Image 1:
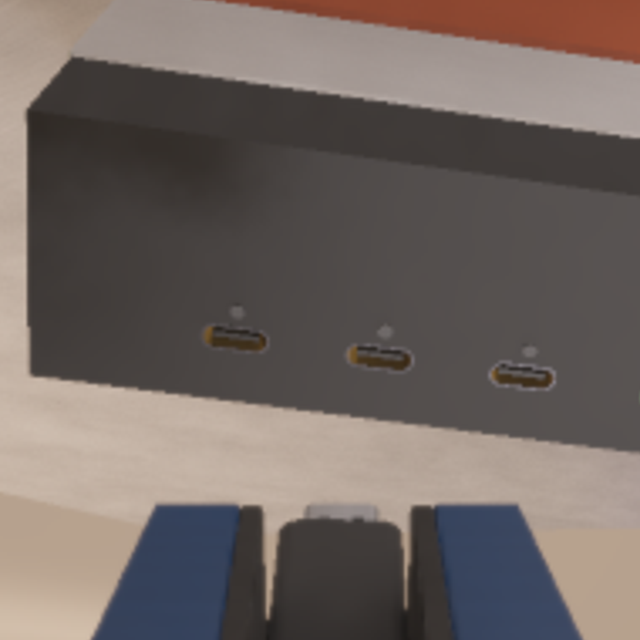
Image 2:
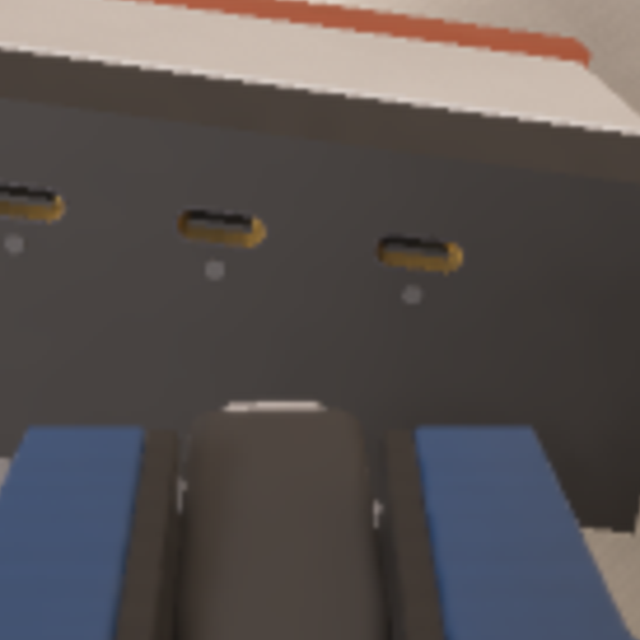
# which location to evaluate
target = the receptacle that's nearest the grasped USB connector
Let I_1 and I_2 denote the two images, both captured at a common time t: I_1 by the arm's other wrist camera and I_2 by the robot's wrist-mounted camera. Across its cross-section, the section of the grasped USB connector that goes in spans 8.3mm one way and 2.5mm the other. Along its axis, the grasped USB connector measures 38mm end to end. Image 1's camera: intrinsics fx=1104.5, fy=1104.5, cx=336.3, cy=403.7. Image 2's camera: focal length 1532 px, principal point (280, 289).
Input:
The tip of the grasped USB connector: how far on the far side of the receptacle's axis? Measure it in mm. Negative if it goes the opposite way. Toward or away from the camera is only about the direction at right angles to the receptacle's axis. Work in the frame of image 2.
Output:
3
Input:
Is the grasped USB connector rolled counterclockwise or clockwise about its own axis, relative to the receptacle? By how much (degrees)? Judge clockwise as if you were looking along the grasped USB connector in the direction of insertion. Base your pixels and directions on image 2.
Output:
counterclockwise, 8°
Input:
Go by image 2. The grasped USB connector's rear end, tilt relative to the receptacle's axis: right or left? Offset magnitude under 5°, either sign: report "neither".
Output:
neither
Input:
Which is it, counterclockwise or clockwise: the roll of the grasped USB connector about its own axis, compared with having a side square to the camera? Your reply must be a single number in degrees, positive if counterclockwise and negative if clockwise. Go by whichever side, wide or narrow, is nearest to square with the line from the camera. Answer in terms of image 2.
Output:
-2
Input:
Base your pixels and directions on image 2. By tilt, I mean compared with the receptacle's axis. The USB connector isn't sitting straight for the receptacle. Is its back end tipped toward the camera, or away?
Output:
Away
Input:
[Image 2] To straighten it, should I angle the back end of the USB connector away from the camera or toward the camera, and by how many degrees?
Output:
Toward the camera, 3 degrees
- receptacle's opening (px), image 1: (379, 357)
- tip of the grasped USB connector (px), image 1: (341, 512)
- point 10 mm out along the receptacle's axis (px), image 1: (381, 394)
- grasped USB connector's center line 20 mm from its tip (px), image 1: (338, 634)
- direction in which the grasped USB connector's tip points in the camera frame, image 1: [0.02, -0.49, 0.87]
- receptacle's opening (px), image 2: (220, 228)
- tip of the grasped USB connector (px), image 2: (273, 415)
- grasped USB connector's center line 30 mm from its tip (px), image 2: (281, 638)
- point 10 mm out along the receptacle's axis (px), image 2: (218, 257)
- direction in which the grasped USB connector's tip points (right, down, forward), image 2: [-0.02, -0.37, 0.93]
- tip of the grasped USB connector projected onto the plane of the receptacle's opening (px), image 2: (269, 259)
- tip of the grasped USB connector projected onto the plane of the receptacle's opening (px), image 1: (345, 336)
